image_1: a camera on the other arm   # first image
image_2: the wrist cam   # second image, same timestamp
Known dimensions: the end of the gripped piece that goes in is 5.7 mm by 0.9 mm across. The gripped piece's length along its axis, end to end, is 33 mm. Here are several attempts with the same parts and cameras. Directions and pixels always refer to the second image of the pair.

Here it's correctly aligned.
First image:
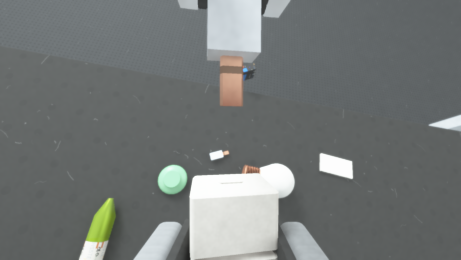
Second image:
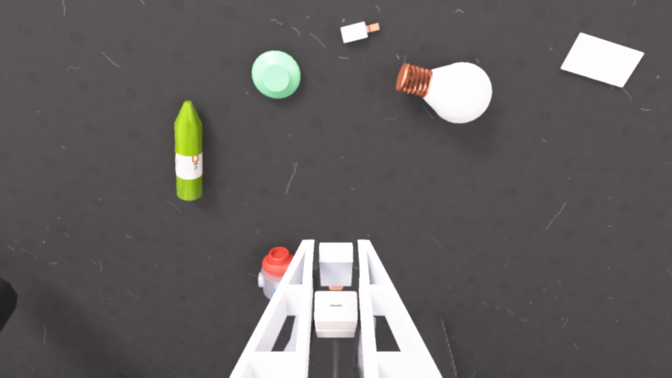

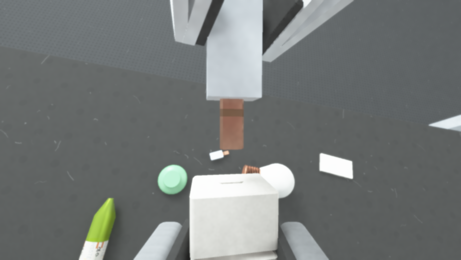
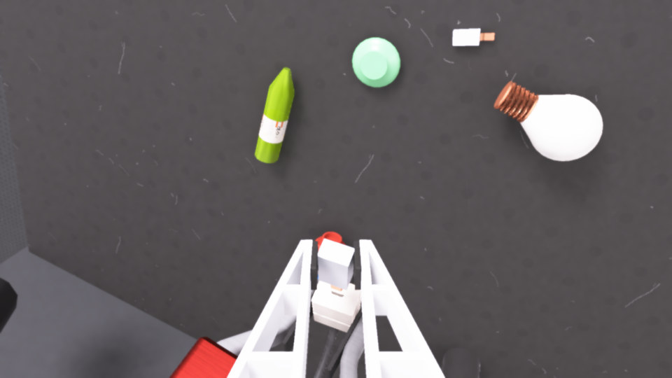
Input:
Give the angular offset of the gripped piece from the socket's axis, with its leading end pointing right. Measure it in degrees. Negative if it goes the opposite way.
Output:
0
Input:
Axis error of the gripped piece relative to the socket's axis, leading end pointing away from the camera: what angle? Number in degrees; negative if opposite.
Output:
0
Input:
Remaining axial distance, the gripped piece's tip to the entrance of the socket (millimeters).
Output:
8.5 mm
